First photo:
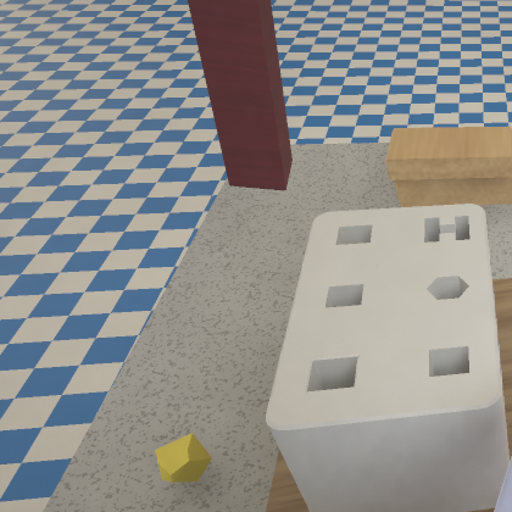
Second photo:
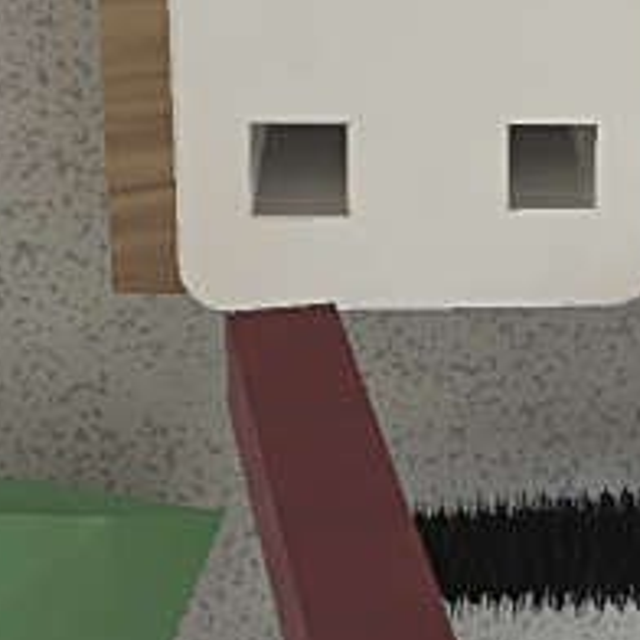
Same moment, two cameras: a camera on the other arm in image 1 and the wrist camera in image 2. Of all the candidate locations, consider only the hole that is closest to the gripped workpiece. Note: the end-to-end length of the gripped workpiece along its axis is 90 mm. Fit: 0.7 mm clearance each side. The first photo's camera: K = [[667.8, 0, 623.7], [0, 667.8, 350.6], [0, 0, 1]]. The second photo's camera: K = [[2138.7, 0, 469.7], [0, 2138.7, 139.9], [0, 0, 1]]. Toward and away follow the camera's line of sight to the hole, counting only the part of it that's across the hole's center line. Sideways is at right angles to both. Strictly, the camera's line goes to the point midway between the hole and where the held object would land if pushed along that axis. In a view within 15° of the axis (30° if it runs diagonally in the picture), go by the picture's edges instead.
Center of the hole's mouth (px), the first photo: (332, 372)
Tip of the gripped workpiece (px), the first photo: (262, 175)
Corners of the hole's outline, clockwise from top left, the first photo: (312, 359), (357, 355), (353, 385), (306, 390)
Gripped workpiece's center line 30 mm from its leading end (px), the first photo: (237, 33)
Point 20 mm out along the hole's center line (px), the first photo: (312, 315)
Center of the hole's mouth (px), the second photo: (299, 170)
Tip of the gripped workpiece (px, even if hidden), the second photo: (280, 352)
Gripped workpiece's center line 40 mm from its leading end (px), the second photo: (353, 600)
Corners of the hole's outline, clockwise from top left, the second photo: (248, 123), (347, 122), (348, 215), (251, 217)
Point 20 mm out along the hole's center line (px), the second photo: (293, 221)
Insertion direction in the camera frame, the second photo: [-0.05, -0.27, 0.96]
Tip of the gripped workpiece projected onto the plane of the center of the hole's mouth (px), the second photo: (299, 171)
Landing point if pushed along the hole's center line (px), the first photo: (332, 373)
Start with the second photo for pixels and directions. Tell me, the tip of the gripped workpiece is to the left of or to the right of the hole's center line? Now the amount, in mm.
0.0 mm
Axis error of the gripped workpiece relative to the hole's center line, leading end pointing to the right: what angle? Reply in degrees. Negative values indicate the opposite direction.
-11
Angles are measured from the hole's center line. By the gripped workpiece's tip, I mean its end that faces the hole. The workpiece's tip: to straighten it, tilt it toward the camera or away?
Away, by 6°.
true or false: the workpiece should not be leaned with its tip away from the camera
false
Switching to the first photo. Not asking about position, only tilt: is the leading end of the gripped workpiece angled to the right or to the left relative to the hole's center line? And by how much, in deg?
Left, 7°
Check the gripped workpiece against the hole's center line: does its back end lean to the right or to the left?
Right
